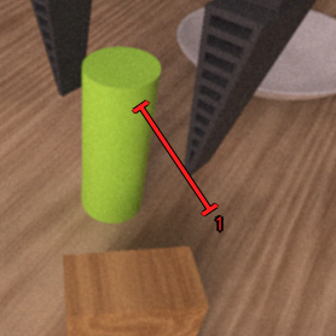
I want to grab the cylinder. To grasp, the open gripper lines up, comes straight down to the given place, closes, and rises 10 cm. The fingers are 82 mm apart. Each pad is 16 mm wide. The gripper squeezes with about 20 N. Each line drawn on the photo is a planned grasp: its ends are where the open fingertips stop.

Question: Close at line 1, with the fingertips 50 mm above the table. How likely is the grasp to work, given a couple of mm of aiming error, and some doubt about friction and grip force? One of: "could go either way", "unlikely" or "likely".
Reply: unlikely
